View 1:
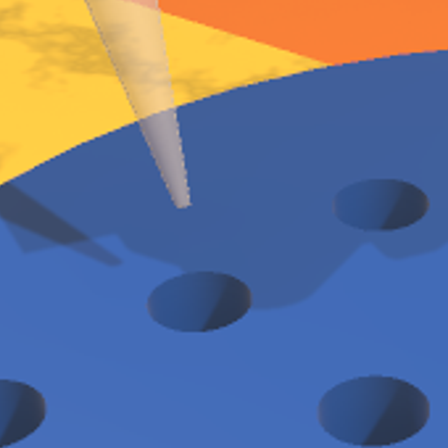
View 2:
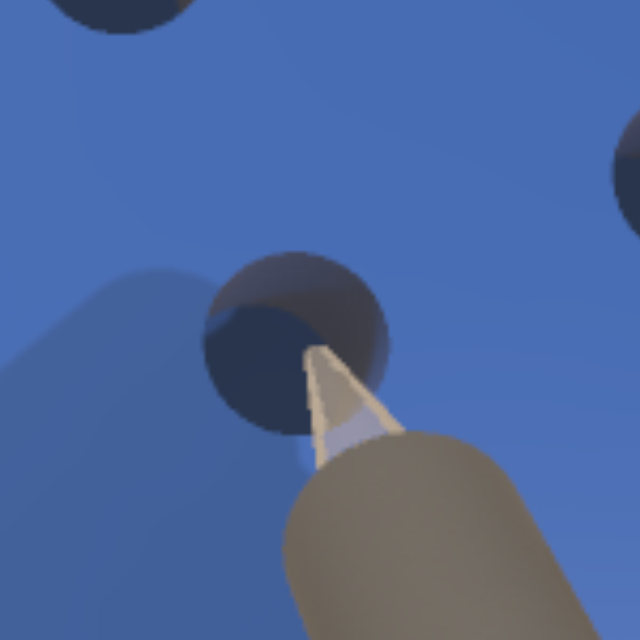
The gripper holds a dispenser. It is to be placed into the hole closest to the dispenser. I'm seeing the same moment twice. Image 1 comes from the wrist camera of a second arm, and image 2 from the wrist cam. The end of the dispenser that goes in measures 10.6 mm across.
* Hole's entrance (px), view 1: [199, 301]
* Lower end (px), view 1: [183, 206]
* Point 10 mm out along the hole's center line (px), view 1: [192, 244]
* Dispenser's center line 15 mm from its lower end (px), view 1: [152, 102]
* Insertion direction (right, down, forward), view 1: [0.00, 0.74, 0.67]
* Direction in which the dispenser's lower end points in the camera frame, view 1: [0.25, 0.93, 0.27]
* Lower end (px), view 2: [318, 357]
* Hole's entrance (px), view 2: [296, 343]
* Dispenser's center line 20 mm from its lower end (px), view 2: [366, 460]
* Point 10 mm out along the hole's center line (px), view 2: [310, 328]
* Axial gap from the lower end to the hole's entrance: 14.7 mm
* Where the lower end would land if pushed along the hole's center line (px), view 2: [296, 377]
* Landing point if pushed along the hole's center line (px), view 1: [193, 291]
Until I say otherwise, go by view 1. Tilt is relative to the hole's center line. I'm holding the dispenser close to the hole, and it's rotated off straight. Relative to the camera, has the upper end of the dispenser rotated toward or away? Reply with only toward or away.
away
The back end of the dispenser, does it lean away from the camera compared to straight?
Yes
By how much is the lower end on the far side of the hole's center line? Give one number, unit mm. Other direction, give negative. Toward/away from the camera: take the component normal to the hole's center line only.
2.8
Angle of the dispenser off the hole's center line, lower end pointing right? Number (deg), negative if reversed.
10
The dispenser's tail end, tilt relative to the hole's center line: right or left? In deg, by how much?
10° left
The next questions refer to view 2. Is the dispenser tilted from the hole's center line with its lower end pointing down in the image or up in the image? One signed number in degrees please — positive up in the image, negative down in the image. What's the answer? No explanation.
29
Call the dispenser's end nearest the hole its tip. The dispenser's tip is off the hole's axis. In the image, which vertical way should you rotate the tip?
Down
